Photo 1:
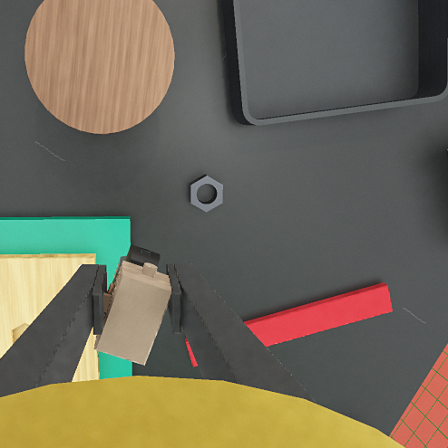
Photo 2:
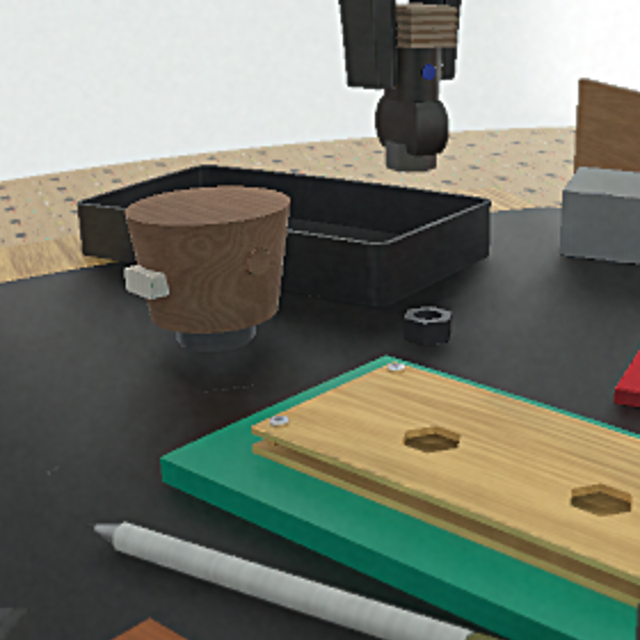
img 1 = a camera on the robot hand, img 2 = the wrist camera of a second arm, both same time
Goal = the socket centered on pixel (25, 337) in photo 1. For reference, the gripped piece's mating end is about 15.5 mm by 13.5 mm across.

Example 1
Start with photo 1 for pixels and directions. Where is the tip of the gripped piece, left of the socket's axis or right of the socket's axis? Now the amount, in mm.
Right, 35.6 mm
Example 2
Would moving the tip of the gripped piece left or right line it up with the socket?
Left
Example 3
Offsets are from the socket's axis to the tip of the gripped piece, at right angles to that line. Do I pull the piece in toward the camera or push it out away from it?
Push it out away from the camera, 68.0 mm.
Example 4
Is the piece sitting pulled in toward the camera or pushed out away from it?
Pulled in toward the camera, 68.0 mm.
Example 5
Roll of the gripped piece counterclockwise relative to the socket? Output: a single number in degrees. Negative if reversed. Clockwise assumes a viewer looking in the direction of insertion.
-20
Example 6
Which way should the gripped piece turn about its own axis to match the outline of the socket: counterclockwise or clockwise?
Counterclockwise
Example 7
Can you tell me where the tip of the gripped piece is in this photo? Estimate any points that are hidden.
(134, 270)
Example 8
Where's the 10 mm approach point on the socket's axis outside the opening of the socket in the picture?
(21, 346)
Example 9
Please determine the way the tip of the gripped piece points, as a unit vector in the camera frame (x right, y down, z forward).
[-0.03, -0.23, 0.97]
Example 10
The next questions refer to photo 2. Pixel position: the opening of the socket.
(431, 439)
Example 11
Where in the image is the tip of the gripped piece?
(411, 168)
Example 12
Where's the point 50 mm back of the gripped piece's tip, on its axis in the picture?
(411, 6)
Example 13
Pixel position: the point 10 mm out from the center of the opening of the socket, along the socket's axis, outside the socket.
(432, 403)
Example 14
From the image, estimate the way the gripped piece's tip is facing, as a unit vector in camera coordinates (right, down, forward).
[0.01, 0.85, 0.53]
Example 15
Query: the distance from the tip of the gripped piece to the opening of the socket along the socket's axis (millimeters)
55.4 mm
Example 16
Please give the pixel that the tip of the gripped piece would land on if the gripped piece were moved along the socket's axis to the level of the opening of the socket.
(410, 336)
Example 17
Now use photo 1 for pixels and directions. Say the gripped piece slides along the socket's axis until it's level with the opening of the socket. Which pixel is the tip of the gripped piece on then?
(134, 238)
